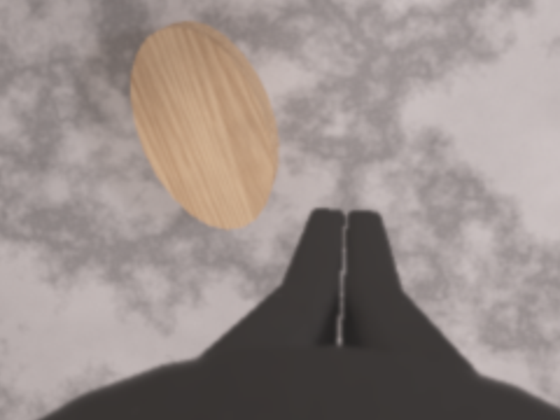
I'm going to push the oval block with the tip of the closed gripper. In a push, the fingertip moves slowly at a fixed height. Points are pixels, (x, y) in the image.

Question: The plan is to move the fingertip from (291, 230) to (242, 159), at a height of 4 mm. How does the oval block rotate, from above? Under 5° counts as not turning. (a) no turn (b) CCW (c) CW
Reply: a
